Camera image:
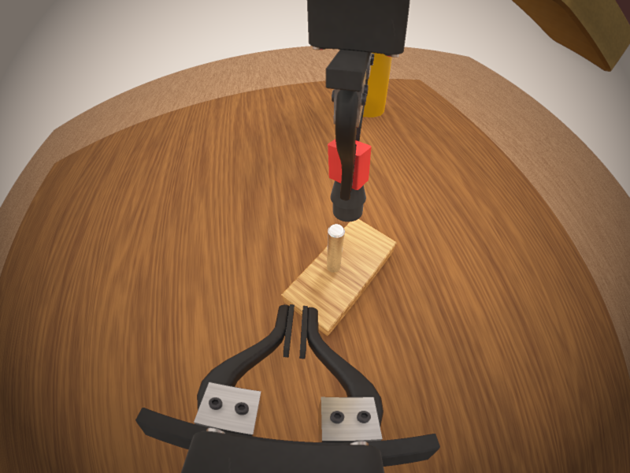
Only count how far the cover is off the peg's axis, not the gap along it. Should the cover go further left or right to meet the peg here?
left
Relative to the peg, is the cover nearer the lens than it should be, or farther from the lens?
Nearer
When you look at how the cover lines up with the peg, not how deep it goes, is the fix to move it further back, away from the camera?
Yes
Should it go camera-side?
No.
